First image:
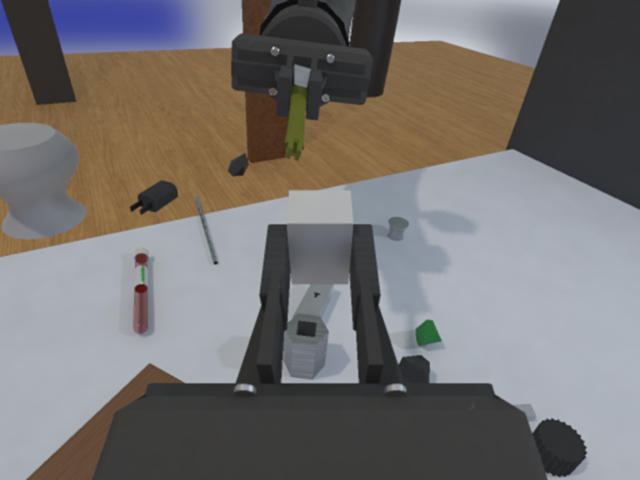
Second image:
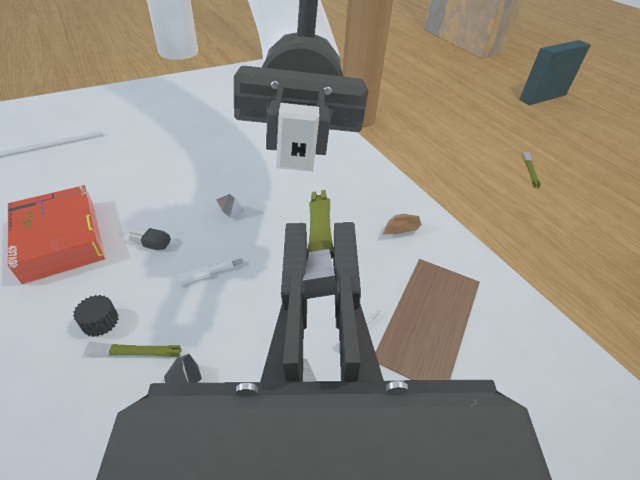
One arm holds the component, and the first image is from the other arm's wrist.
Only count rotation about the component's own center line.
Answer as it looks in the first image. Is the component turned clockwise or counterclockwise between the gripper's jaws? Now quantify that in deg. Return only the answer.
10 degrees clockwise
